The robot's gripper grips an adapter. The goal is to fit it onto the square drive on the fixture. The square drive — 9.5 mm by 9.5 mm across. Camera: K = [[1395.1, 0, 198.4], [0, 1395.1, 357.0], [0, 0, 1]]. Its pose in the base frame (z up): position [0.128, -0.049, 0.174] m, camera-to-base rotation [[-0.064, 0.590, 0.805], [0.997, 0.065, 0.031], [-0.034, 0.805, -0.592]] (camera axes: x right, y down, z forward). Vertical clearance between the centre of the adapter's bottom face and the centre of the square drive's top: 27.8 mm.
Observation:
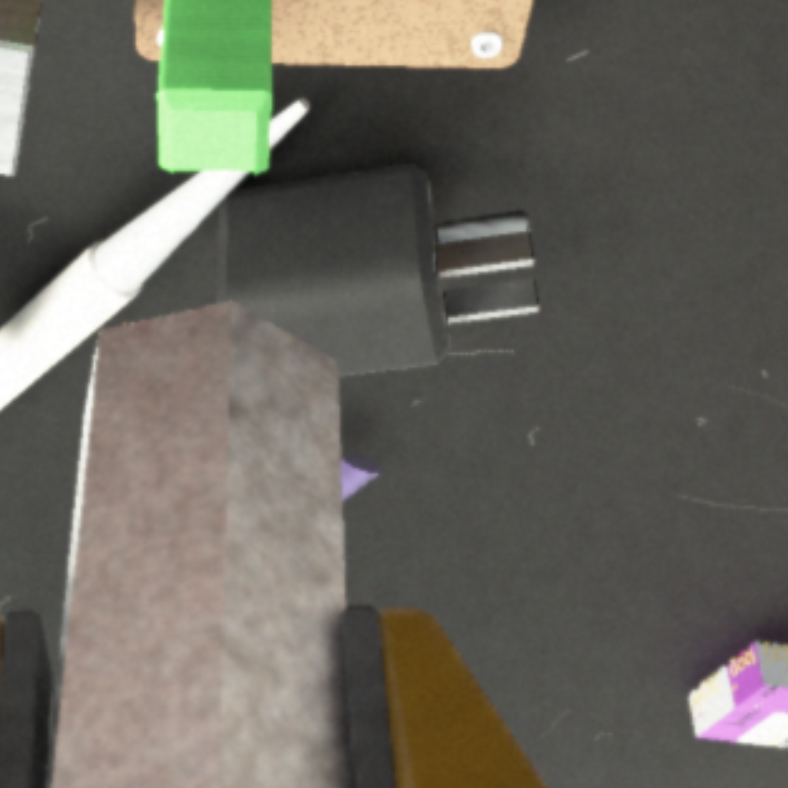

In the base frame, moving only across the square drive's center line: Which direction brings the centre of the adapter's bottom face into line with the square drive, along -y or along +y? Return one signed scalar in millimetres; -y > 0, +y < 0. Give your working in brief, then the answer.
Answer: Move right ≈ -0.2 mm, along [-0.05, 1.00, 0.00]
Move to the far side ≈ 3.6 mm, along [1.00, 0.05, 0.00]
y: -0.2 × 1.0 + 3.6 × 0.05 = 0.0 mm
So: 0.0
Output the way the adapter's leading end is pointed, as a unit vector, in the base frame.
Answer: [0.03, 0.00, -1.00]
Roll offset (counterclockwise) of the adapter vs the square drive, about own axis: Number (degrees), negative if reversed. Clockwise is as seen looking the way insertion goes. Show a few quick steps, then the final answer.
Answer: Across its leading end, its midline runs from (92, 368) to (321, 398)
Matched to the square drive, that would run from (91, 380) to (324, 386)
So it's rolled about 9° clockwise
So: -9
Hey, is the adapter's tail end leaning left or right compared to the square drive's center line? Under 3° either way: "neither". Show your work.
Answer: Leading end at (208, 383)
20 mm back along its center line: (197, 639)
If it were straight, that would be at (198, 644)
The difference has a component of 1.0 px left
At about 16.0 px/mm, that's 1.0 / 16.0 = 0.1 mm
Its tail end leans asin(0.1 / 20) = 0° that way
So: neither
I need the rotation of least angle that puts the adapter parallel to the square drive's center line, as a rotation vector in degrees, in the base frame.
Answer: [0, 2, 0]
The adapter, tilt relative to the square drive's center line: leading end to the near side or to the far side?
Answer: far side
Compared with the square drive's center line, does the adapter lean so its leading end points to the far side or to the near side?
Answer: far side
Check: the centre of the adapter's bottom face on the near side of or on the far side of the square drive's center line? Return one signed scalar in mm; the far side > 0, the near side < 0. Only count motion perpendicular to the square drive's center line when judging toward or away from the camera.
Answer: -3.6
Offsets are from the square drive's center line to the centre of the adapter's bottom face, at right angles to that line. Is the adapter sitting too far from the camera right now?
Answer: No
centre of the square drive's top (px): (214, 141)
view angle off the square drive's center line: 45°
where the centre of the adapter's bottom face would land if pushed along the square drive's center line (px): (217, 110)
